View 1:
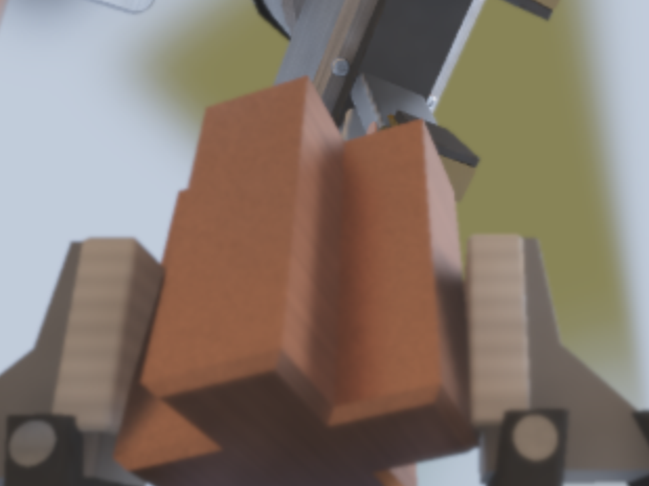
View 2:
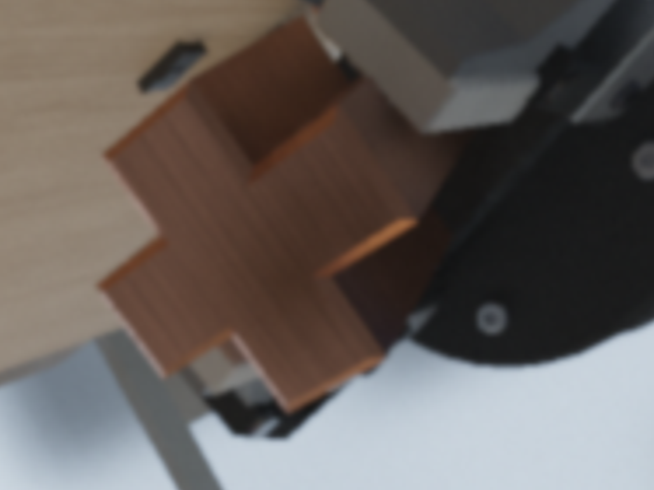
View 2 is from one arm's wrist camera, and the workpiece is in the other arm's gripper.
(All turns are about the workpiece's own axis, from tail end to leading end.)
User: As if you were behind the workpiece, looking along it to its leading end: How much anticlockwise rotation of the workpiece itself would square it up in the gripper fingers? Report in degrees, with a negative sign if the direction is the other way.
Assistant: -18

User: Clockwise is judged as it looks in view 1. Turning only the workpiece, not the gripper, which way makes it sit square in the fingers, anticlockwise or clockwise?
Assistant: Clockwise

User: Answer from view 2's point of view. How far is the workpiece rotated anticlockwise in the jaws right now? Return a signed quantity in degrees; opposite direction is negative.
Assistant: -18
